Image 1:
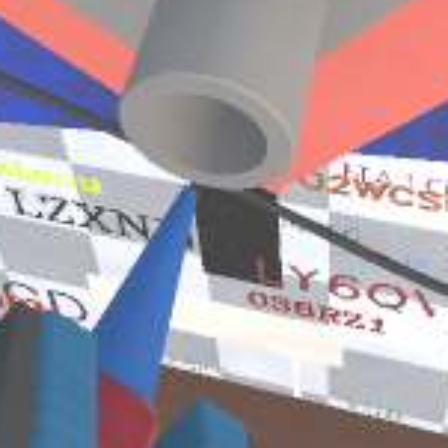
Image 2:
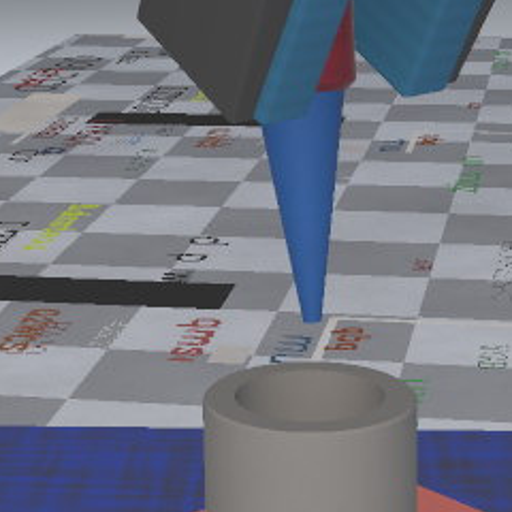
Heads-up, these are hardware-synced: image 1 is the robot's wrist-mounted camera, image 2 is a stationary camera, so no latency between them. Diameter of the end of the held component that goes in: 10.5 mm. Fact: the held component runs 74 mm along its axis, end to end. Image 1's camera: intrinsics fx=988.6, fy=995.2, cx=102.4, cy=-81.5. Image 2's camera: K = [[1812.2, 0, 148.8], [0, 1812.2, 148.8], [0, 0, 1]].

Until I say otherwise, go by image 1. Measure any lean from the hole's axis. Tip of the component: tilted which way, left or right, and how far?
6° to the right

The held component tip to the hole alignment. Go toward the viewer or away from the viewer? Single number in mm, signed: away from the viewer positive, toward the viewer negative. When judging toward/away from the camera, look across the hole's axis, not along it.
+0.6

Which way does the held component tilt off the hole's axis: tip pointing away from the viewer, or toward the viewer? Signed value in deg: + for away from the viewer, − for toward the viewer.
-5
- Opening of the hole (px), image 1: (203, 135)
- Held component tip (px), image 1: (190, 190)
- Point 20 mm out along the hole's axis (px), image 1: (166, 266)
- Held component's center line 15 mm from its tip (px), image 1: (147, 295)
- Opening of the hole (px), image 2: (309, 394)
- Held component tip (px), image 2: (312, 321)
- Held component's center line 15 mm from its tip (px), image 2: (305, 193)
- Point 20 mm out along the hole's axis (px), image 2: (307, 230)
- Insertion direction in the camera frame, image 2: [0.03, 0.98, 0.21]
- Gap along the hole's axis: 9.2 mm
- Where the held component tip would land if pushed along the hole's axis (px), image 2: (313, 396)
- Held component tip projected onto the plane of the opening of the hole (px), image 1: (206, 133)

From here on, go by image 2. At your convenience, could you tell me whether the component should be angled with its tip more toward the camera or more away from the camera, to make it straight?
Away
